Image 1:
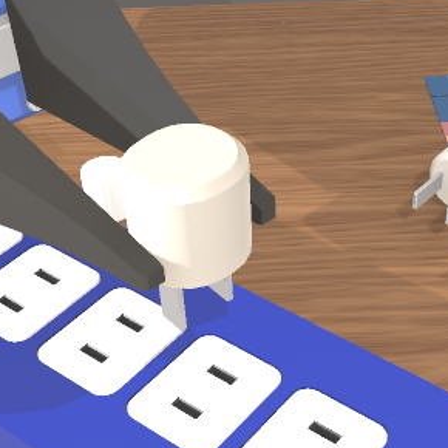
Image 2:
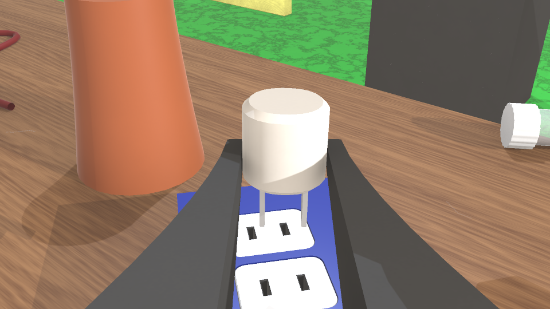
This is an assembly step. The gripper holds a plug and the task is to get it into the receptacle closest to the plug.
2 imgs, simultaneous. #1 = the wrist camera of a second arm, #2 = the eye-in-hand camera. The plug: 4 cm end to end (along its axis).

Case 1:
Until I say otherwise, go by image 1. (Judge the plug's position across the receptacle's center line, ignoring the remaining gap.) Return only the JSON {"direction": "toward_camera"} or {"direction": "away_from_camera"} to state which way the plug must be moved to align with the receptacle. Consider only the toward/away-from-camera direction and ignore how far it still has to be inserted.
{"direction": "toward_camera"}

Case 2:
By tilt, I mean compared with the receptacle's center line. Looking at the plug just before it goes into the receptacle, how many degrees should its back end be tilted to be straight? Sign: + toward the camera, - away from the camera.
-2°

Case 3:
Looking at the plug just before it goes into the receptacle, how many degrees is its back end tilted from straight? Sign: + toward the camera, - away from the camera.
+2°

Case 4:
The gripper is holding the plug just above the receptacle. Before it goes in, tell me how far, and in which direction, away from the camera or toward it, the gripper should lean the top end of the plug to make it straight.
2 degrees, away from the camera

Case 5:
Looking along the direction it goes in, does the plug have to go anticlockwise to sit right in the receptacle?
Yes

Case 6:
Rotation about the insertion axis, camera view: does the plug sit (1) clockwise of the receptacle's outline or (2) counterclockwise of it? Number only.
1
